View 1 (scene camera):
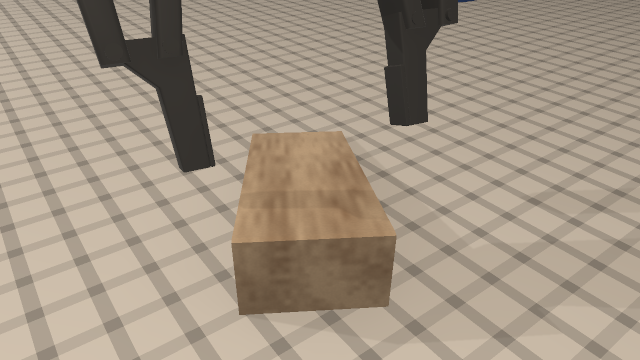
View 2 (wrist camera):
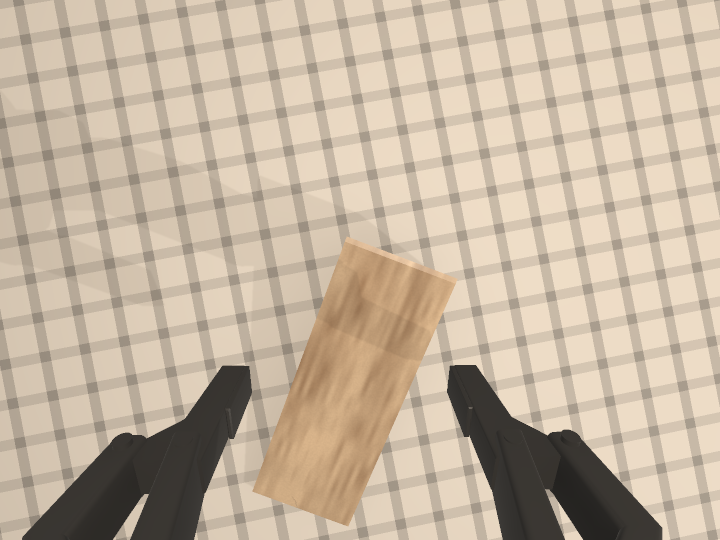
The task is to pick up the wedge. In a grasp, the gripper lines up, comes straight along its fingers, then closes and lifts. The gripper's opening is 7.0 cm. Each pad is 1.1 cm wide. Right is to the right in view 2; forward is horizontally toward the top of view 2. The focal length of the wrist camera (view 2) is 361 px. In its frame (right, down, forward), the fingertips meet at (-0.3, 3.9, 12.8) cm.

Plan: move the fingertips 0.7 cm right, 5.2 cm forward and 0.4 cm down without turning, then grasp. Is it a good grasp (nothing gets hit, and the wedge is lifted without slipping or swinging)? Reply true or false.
false

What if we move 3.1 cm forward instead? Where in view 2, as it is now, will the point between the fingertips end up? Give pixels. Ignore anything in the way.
(350, 292)

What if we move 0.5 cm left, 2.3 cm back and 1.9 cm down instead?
(337, 421)

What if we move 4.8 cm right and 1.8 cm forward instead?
(484, 326)
